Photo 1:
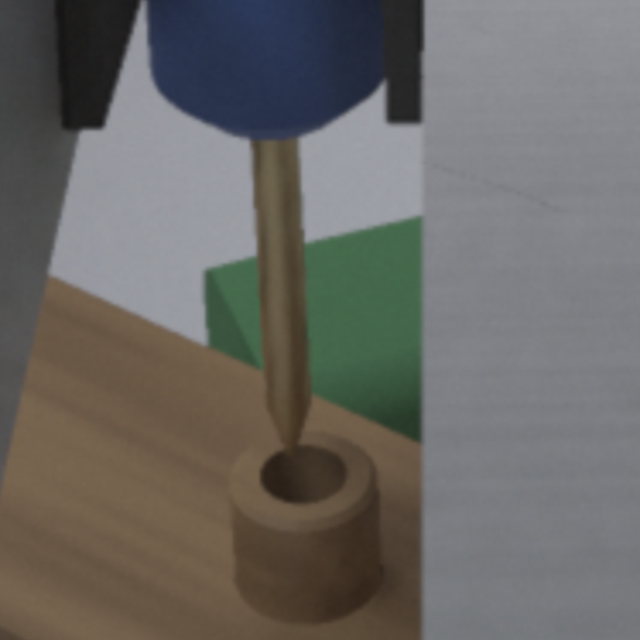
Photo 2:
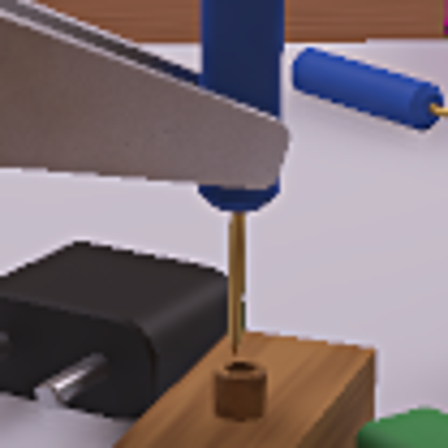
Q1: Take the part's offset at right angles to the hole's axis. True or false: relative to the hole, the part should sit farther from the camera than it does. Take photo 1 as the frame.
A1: True
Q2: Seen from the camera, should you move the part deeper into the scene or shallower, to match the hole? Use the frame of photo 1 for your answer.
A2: Deeper
